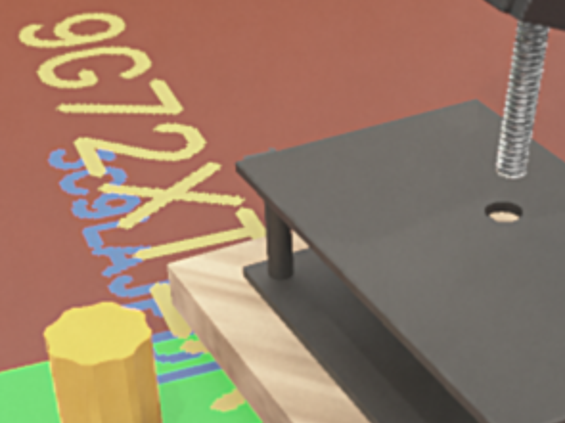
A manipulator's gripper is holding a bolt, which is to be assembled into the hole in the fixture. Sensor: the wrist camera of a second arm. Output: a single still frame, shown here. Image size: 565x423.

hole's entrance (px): (503, 211)
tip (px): (510, 171)
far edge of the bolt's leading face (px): (511, 164)
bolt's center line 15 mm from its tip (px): (524, 84)
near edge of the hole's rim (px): (502, 221)
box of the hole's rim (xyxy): [484, 201, 523, 221]
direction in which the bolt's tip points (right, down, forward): [-0.04, 0.76, 0.65]
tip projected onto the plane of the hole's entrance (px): (506, 224)

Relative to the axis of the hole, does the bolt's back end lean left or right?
right

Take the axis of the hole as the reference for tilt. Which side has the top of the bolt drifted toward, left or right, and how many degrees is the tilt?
Right, 3.9°

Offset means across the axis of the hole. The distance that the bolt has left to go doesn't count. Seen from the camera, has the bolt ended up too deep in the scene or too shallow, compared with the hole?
Too shallow

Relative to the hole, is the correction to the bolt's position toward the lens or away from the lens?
Away from the lens
